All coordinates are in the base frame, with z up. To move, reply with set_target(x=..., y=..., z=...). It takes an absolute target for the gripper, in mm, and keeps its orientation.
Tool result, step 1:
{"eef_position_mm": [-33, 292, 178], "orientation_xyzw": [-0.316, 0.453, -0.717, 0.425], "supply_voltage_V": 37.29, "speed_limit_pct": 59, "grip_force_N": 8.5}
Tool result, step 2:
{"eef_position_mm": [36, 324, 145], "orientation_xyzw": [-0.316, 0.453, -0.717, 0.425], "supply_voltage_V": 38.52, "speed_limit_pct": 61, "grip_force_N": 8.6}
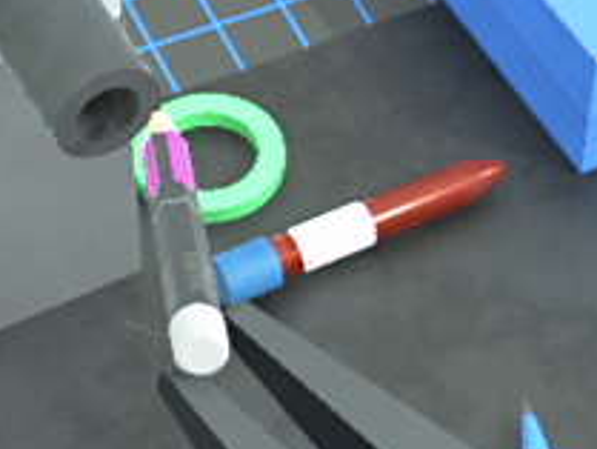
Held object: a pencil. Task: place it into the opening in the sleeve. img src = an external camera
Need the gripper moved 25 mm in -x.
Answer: set_target(x=11, y=324, z=145)

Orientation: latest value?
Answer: [-0.316, 0.453, -0.717, 0.425]
